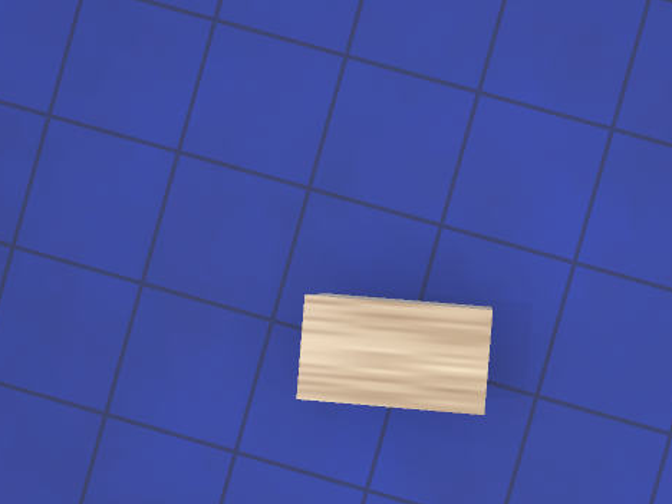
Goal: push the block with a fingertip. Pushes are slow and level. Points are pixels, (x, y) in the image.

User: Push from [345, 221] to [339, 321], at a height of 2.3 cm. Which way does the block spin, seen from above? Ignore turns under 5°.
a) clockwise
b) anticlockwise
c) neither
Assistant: b
